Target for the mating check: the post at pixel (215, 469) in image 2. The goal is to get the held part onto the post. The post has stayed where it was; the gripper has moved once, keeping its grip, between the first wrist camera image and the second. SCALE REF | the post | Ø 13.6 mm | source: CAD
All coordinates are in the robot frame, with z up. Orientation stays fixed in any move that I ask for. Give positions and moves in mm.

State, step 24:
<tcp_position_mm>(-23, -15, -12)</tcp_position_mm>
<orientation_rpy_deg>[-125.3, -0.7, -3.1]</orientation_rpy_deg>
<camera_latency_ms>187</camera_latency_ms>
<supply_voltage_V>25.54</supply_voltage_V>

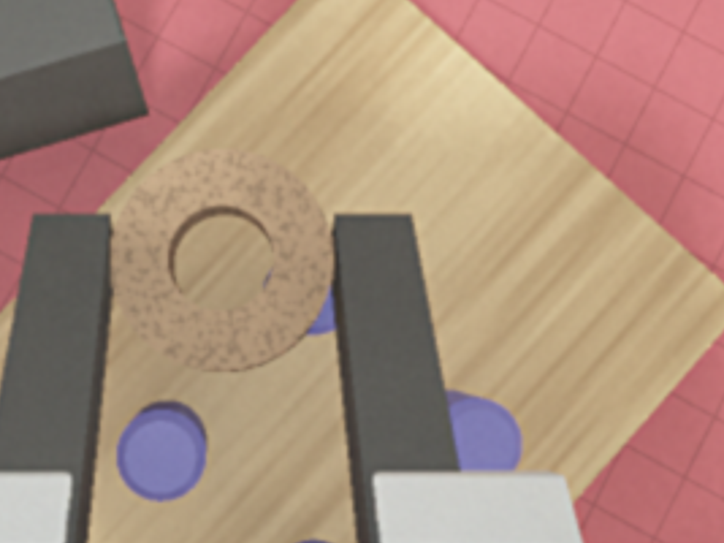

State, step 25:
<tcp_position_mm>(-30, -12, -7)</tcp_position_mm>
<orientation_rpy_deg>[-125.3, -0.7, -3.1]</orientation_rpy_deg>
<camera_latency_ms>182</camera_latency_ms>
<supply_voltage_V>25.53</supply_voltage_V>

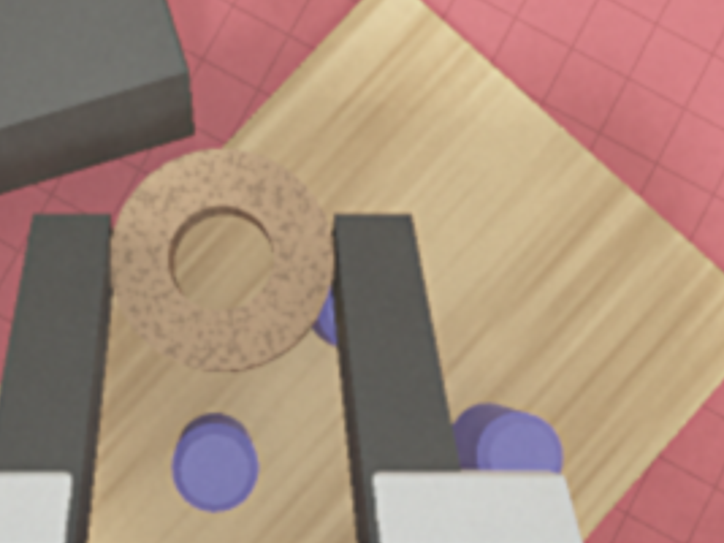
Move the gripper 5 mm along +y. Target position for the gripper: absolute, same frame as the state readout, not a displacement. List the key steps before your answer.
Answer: Now at (-30, -12, -7)
Move by (0, 5, 0)
x: -30 + 0 = -30
y: -12 + 5 = -7
z: -7 + 0 = -7
So: (-30, -7, -7)

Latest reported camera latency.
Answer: 182 ms

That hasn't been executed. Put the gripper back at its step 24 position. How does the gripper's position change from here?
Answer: (7, -3, -5)
